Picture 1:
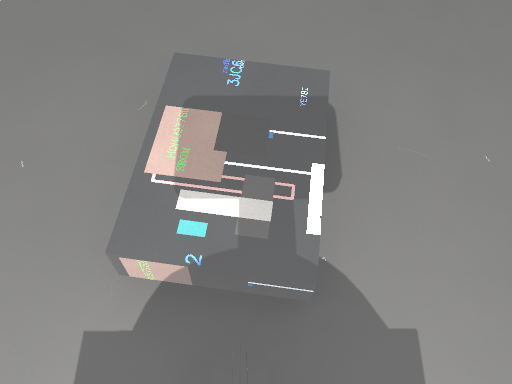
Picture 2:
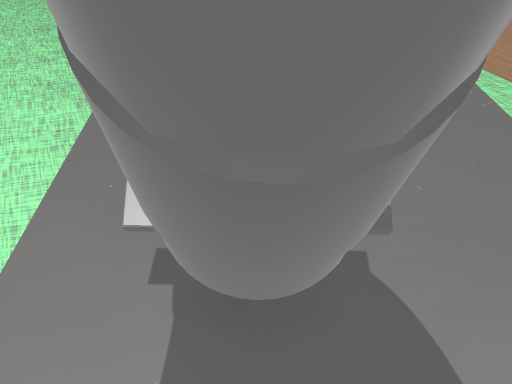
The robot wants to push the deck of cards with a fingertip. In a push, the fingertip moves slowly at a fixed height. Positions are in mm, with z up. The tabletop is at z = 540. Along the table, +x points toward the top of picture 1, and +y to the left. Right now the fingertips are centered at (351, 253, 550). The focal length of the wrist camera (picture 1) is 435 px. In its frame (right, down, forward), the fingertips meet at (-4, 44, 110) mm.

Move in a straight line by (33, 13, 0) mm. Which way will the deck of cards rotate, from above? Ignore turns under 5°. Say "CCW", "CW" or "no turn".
CW

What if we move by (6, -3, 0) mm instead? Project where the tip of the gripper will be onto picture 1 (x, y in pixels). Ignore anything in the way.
(252, 343)

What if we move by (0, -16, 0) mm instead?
(304, 367)

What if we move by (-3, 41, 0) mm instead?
(72, 377)

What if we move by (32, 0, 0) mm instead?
(242, 248)

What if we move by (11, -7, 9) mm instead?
(268, 312)
